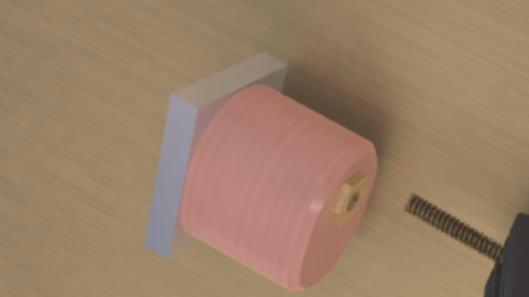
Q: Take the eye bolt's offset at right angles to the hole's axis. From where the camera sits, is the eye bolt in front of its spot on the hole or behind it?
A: behind
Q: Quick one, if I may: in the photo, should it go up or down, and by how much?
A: Down, 4.7 mm
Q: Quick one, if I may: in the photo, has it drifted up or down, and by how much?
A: Up, 4.7 mm
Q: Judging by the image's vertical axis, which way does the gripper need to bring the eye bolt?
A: Down
